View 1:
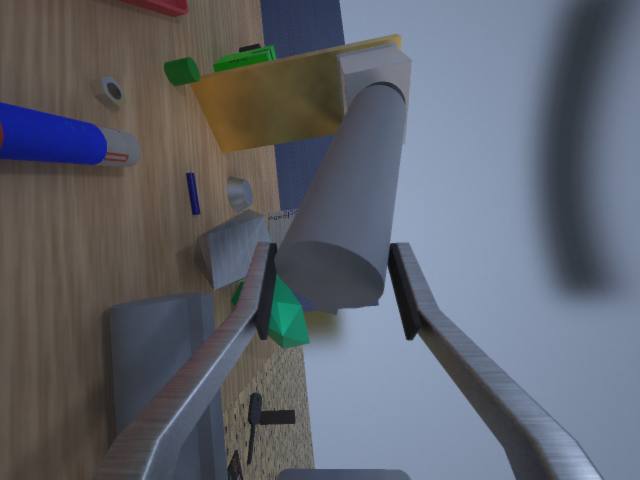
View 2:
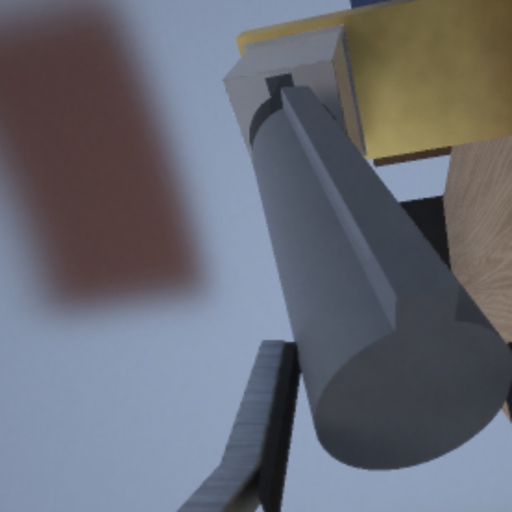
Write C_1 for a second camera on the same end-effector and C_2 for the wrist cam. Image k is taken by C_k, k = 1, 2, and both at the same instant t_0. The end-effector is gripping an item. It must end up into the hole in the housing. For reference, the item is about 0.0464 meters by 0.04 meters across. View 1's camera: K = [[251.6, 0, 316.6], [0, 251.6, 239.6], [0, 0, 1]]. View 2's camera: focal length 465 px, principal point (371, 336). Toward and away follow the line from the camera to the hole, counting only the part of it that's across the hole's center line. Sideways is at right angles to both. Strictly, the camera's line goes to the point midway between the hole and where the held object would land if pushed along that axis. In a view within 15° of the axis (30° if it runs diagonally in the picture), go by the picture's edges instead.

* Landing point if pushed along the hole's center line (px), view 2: (305, 146)
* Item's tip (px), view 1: (376, 116)
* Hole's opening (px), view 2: (296, 143)
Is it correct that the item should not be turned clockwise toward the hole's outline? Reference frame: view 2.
Yes
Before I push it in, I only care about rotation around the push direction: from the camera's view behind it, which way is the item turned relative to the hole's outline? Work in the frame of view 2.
Clockwise
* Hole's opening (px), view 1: (377, 112)
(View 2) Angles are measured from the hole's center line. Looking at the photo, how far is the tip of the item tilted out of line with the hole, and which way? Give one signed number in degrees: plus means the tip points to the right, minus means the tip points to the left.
-14°
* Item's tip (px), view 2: (301, 158)
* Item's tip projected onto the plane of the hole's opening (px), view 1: (373, 110)
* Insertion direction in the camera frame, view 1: [0.00, -0.72, 0.70]
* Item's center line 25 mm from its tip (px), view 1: (371, 133)
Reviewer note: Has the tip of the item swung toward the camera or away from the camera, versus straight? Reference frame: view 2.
The tip has swung 9° away from the camera.
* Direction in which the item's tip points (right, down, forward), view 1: [0.27, -0.73, 0.63]
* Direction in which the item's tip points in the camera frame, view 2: [-0.27, -0.62, 0.74]
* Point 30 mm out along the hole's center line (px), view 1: (385, 129)
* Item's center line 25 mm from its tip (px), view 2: (312, 180)
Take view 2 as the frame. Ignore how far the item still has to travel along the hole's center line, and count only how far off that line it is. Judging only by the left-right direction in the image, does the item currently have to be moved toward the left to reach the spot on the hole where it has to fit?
Yes
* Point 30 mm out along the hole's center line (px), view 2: (287, 173)
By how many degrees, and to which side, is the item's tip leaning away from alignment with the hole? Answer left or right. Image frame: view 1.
15 degrees, right
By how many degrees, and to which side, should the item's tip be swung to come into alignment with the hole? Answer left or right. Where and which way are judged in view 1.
15 degrees, left
